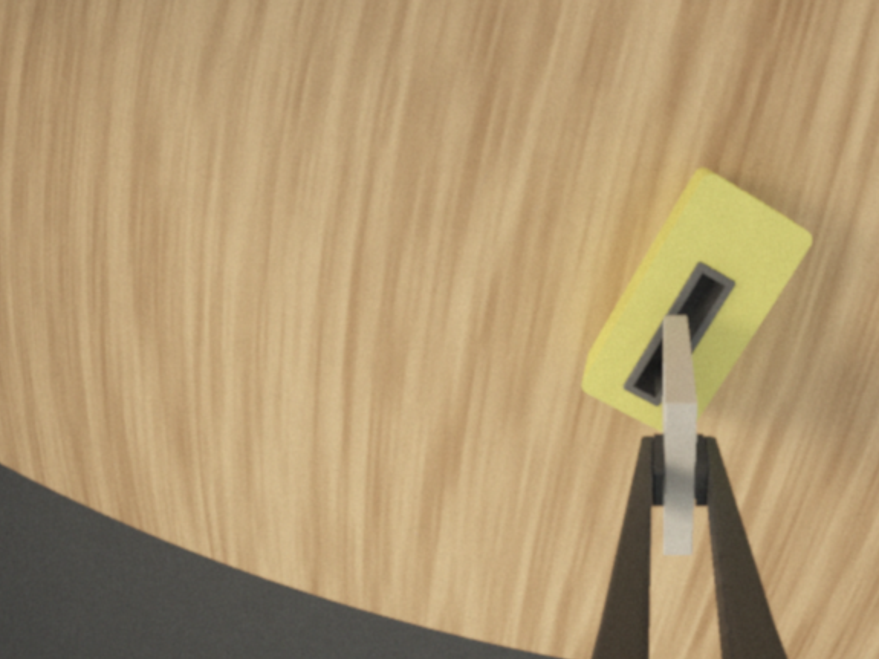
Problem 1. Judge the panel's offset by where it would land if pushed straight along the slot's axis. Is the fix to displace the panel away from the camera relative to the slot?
No
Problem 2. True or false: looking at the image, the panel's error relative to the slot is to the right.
False
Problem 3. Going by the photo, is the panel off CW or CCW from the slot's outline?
It's off 29.9° CCW.
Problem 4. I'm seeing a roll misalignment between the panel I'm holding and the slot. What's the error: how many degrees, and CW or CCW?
29.9° CCW
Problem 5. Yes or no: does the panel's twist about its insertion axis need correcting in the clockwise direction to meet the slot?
Yes
